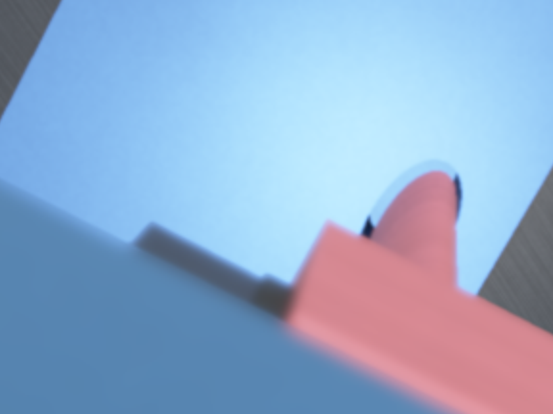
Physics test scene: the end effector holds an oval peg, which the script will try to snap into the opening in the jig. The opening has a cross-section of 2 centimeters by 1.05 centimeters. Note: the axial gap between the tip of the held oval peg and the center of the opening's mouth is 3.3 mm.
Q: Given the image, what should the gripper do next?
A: It's lined up and straight, so slide it straight in.
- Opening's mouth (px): (407,230)
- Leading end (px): (409,232)
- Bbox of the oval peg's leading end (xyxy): [364, 169, 455, 294]
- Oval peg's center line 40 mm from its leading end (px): (395,367)
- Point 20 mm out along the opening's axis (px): (400,285)
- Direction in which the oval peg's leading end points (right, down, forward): [-0.07, -0.21, 0.98]
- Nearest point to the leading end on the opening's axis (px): (406,238)
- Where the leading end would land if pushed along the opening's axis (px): (410,224)
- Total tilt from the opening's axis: 1°
